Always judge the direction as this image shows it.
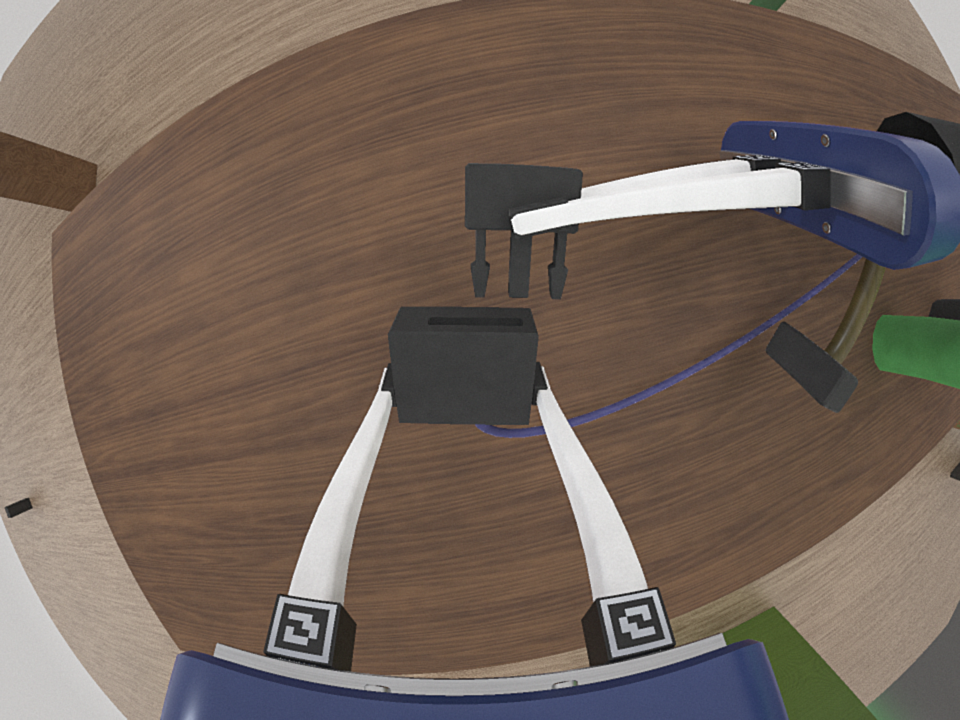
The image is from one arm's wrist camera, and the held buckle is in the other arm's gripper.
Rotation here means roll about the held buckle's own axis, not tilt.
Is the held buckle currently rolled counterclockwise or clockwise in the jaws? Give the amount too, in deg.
0 deg
